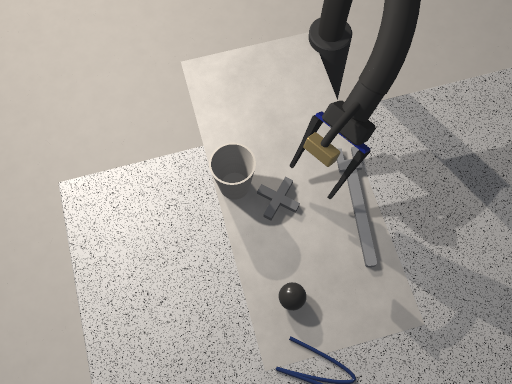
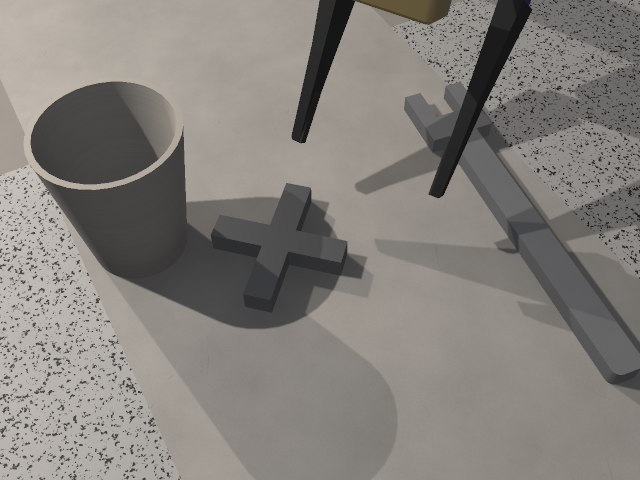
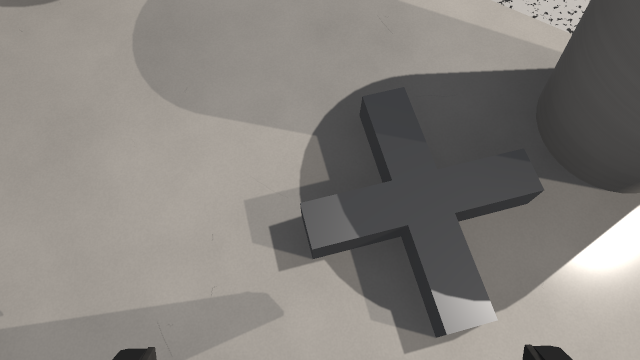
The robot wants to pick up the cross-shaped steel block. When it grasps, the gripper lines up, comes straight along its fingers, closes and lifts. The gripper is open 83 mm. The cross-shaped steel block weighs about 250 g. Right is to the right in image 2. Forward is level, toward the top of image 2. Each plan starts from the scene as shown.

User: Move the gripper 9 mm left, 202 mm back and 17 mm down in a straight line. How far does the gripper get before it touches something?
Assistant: About 167 mm

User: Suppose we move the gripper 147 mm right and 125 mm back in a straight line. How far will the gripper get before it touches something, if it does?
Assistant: All the way

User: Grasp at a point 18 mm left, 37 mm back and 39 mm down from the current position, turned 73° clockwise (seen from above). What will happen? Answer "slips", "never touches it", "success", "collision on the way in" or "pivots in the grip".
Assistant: success

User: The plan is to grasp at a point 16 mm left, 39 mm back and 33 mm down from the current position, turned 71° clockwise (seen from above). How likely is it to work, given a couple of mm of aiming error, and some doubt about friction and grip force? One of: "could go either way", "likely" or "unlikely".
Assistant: likely

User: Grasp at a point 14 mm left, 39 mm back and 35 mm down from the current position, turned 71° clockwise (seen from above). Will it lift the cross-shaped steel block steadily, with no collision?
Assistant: Yes.

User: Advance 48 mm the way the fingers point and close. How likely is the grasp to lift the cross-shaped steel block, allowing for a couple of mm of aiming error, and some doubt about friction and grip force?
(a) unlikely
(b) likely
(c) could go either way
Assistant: a

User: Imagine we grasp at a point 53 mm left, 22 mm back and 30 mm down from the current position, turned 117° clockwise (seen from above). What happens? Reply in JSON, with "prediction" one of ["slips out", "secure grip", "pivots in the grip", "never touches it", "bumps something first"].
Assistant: {"prediction": "slips out"}

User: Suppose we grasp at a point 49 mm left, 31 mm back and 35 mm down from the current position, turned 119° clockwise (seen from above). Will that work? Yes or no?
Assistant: No
